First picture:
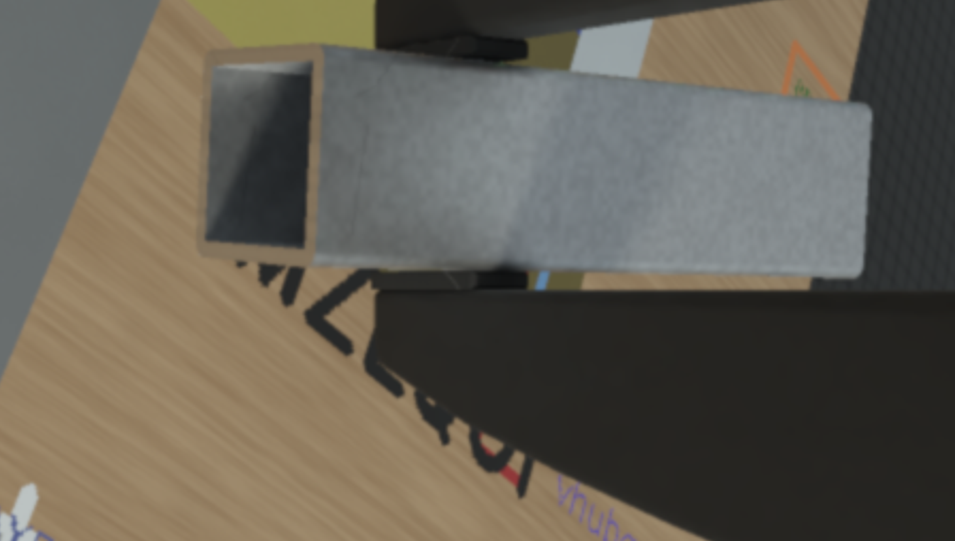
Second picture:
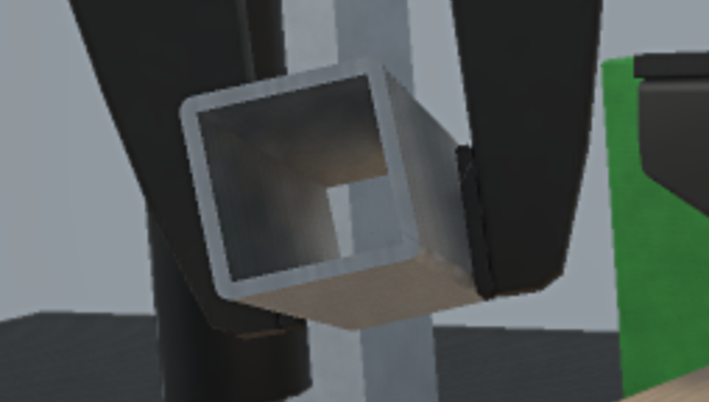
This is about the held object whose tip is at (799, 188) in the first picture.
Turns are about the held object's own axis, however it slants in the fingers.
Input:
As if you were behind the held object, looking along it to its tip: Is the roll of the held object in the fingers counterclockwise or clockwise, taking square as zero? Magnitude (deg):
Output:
Clockwise, 4 degrees
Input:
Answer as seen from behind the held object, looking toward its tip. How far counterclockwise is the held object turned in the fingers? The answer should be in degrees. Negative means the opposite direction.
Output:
-4
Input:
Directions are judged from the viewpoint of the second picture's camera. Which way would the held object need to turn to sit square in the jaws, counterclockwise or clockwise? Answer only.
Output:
Clockwise
